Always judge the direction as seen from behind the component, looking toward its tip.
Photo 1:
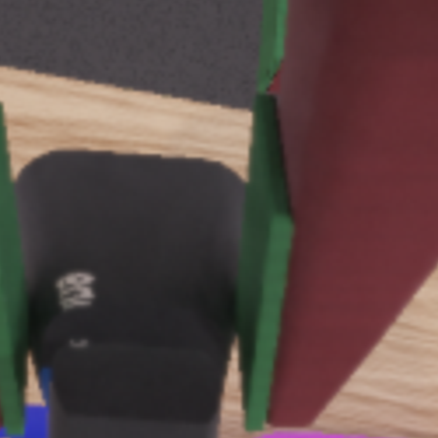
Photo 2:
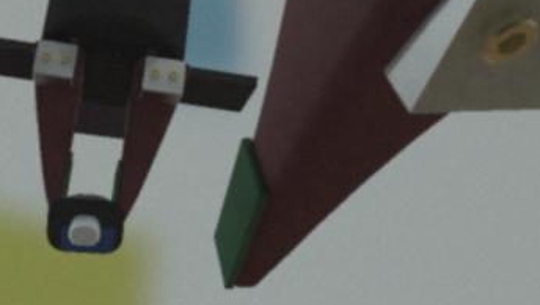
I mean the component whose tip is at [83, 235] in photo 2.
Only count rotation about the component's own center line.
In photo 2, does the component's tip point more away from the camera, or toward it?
toward
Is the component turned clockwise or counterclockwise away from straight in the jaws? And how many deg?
clockwise, 6°
